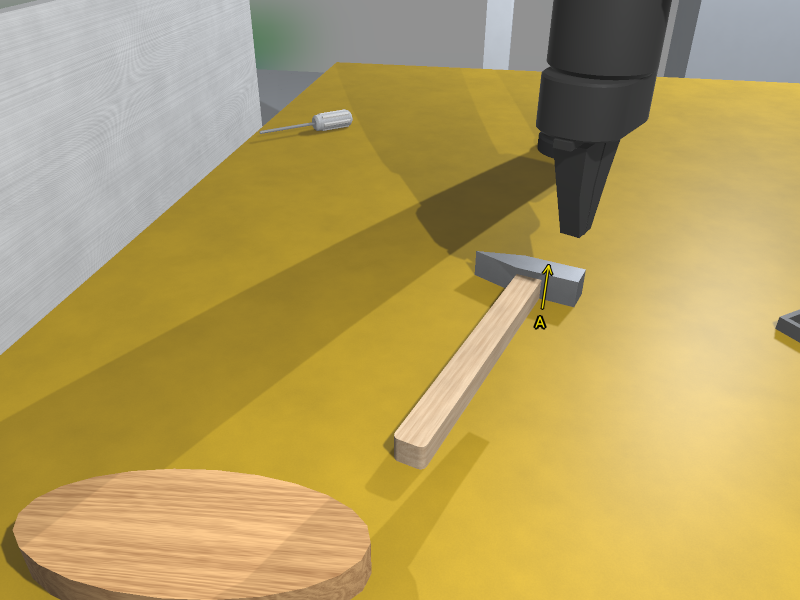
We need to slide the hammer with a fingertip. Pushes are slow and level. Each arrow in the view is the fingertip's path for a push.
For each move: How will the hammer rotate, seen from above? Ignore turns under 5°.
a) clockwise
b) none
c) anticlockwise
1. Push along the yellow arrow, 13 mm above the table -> c
